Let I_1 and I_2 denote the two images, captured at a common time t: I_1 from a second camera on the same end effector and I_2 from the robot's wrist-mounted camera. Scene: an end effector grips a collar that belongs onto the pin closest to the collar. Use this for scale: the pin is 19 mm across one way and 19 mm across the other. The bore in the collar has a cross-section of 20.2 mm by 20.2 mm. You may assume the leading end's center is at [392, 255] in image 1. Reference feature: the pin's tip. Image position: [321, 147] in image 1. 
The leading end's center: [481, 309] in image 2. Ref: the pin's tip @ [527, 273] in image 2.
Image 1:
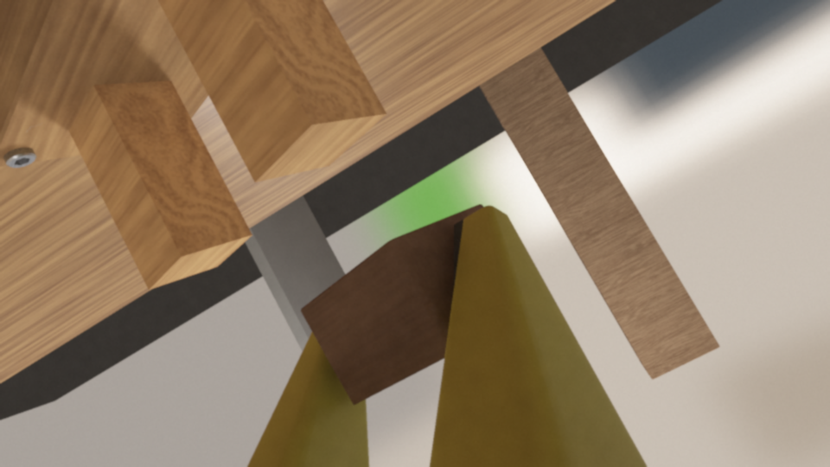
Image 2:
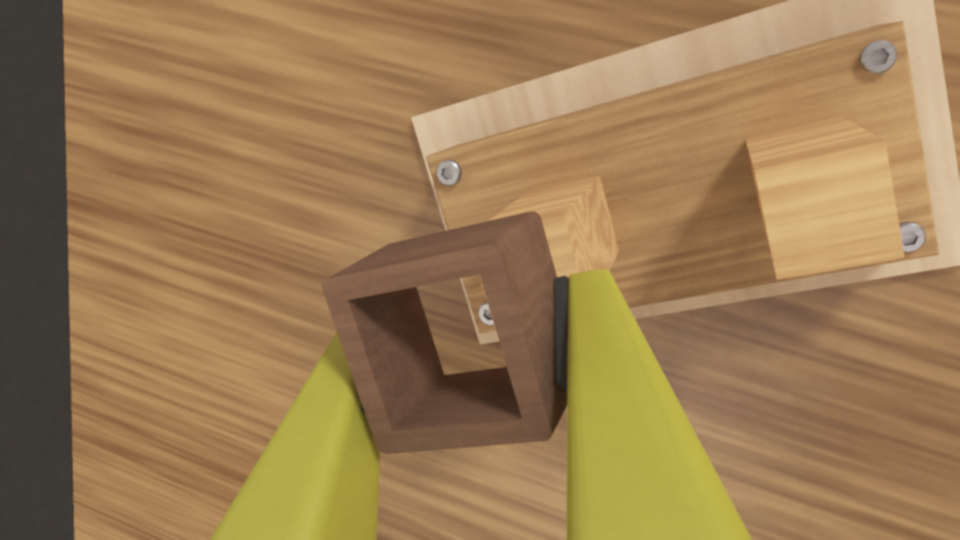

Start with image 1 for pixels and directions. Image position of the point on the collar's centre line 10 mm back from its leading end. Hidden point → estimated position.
[421, 304]

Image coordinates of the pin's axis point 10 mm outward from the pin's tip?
[347, 195]

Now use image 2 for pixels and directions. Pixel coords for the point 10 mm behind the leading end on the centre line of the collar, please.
[458, 333]

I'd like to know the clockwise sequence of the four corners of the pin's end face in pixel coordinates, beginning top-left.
[467, 236], [562, 214], [588, 312], [494, 328]

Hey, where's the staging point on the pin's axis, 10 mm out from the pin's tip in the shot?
[513, 290]

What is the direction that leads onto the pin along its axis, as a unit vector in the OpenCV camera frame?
[0.31, -0.29, 0.91]

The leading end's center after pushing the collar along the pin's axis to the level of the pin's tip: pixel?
[519, 267]

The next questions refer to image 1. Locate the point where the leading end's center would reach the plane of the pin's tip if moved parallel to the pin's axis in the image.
[330, 143]

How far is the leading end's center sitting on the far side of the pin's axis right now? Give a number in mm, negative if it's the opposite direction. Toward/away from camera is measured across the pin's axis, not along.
0

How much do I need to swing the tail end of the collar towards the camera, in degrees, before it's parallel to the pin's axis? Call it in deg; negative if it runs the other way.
-2

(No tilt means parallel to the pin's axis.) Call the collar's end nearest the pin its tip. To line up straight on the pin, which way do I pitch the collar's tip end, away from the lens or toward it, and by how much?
Toward the lens, 2°

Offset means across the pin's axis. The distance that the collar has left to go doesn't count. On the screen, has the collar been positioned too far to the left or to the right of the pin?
It has been positioned too far to the right.

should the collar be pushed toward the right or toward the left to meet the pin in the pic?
toward the left
